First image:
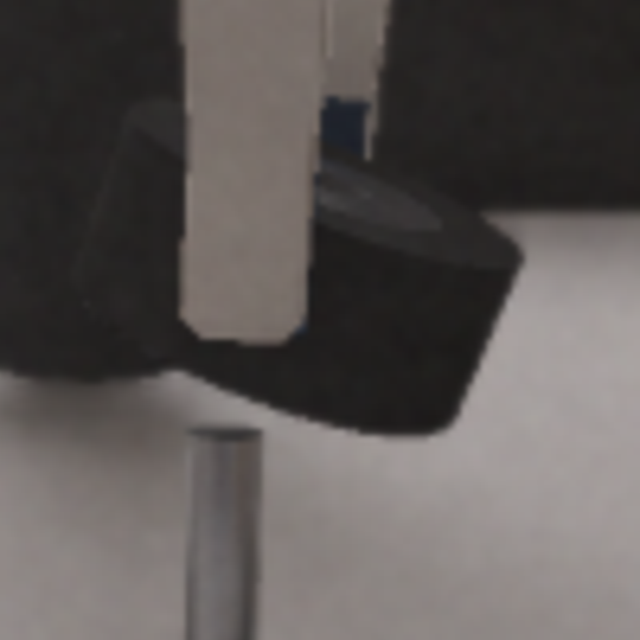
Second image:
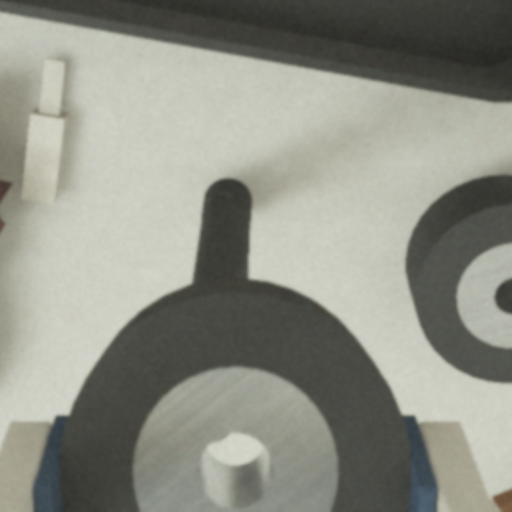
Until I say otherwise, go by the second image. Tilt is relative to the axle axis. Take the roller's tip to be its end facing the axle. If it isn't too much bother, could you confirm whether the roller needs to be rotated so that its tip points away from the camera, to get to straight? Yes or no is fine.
No
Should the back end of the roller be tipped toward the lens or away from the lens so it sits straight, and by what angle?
Away from the lens, 19.7°
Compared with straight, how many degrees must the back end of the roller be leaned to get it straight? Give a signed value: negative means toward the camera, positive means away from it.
+19.7°
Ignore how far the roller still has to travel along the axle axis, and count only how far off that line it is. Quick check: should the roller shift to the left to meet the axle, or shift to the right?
It should shift to the left.
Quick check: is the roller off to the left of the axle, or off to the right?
It's off to the right.
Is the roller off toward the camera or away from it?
toward
